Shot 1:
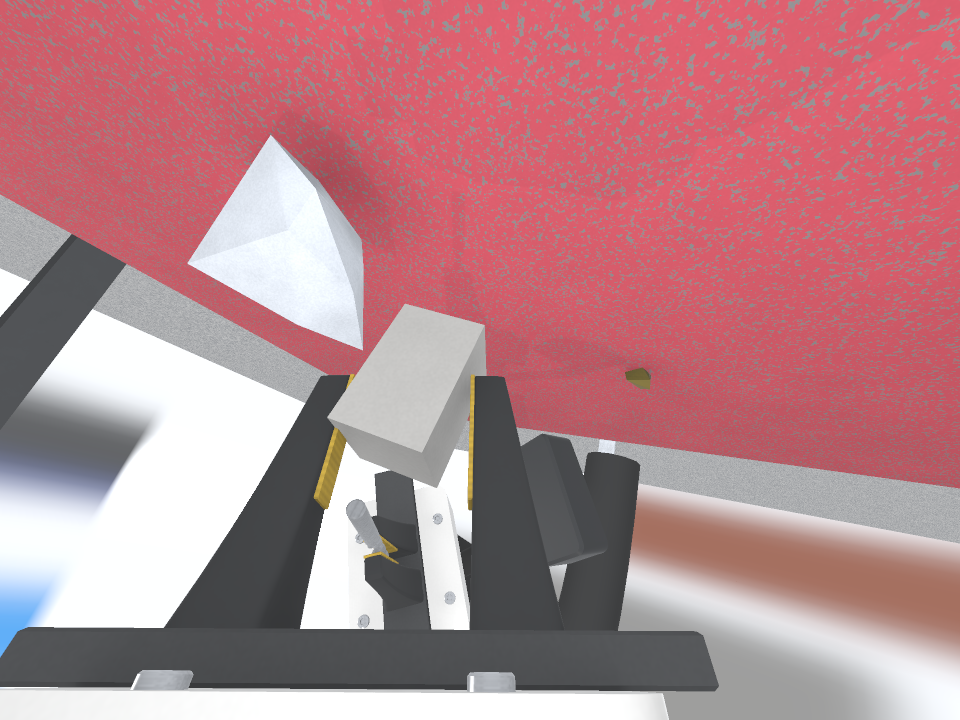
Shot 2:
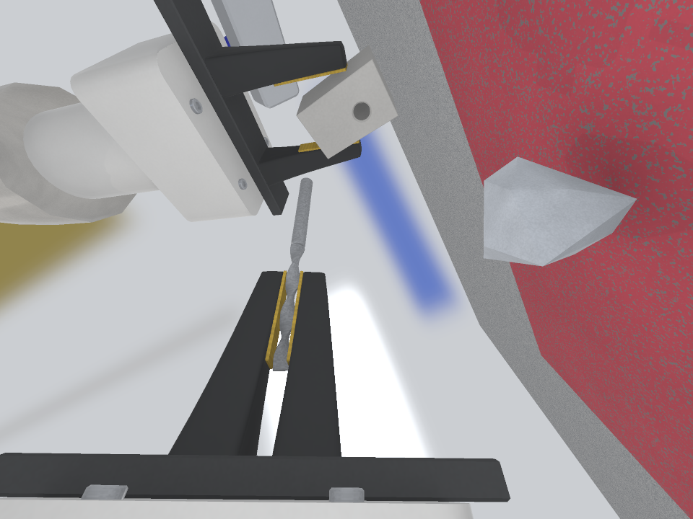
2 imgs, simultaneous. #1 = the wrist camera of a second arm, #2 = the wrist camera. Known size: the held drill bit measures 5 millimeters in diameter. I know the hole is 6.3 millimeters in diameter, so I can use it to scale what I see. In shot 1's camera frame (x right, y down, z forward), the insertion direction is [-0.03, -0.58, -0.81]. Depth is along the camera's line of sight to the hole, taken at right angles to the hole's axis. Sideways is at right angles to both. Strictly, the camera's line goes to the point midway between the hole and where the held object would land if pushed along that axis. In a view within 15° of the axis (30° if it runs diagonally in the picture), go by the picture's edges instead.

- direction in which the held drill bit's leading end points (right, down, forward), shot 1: [0.10, -0.61, -0.79]
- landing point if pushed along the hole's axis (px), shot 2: (309, 168)
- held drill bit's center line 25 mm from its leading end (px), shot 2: (300, 227)
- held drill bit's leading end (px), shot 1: (355, 508)
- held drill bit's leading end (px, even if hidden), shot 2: (306, 181)
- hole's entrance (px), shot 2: (361, 112)
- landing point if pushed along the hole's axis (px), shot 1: (341, 496)
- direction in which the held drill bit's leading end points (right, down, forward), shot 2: [0.01, -0.84, 0.55]
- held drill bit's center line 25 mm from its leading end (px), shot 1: (368, 532)
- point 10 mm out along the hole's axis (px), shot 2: (362, 123)

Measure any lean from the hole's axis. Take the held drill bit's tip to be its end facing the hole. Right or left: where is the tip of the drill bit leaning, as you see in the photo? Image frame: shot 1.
right

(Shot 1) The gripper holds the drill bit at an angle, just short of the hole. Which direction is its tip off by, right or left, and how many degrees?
Right, 7 degrees

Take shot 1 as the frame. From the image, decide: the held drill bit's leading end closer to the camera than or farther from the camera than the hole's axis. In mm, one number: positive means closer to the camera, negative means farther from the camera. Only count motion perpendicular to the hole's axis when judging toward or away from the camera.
11.3

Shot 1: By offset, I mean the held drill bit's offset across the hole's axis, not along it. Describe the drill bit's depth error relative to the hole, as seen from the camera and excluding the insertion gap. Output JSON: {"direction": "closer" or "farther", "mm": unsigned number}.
{"direction": "closer", "mm": 11.3}
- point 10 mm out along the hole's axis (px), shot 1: (434, 413)
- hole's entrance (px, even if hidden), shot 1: (429, 396)
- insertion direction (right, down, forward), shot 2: [0.01, -0.75, 0.66]

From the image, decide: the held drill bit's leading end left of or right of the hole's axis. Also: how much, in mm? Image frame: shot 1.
30.0 mm left
